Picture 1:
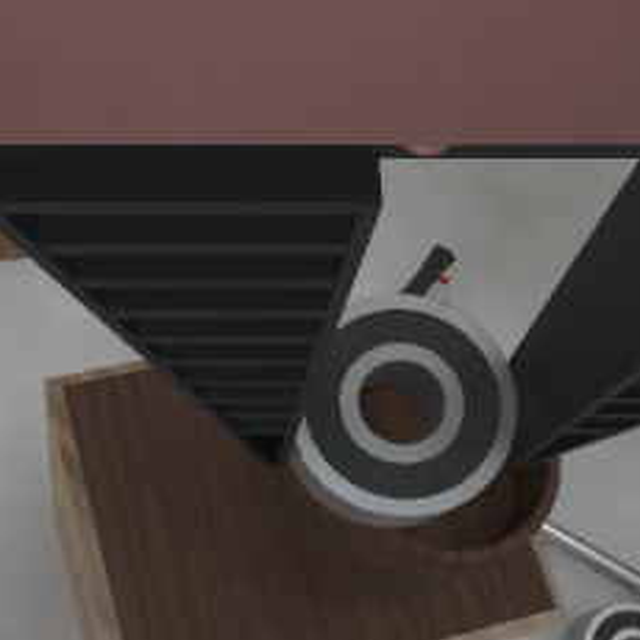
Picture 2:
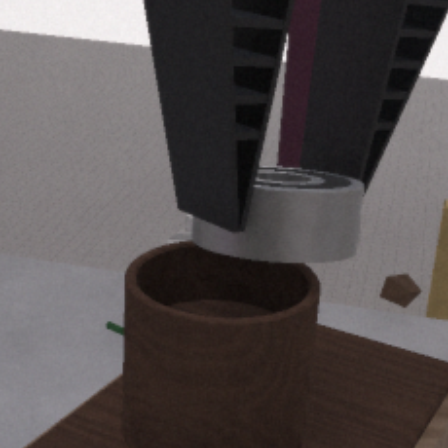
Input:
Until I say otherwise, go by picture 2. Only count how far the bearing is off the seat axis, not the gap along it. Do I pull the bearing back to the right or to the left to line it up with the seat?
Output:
left
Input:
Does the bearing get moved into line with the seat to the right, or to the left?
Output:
left
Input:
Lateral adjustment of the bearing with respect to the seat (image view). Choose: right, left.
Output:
Left
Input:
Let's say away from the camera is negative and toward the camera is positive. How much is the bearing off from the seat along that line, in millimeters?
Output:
-9.4 mm
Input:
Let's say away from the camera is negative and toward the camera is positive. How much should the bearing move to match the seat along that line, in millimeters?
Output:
+9.4 mm
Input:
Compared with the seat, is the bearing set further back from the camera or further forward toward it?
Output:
Further back
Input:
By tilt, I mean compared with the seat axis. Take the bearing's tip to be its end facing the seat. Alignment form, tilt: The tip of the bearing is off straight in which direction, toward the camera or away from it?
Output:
The tip is off straight by 11° toward the camera.
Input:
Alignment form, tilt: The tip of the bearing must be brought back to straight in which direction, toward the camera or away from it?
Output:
The tip must be brought back 11° away from the camera.
